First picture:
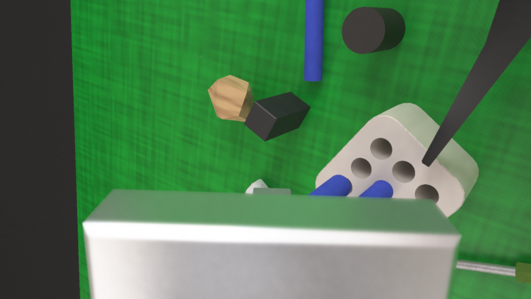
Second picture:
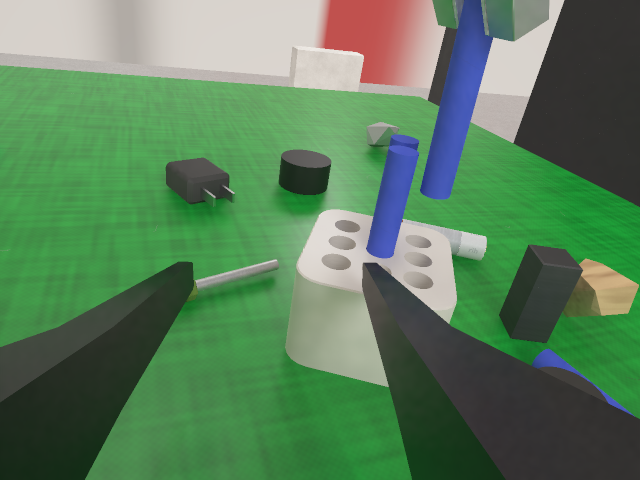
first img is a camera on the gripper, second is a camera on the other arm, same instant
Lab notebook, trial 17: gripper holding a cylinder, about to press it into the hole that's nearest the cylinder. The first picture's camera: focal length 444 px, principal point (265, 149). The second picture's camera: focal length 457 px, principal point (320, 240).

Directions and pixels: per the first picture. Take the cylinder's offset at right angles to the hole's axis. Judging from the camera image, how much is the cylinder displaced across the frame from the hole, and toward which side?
1 mm toward the right
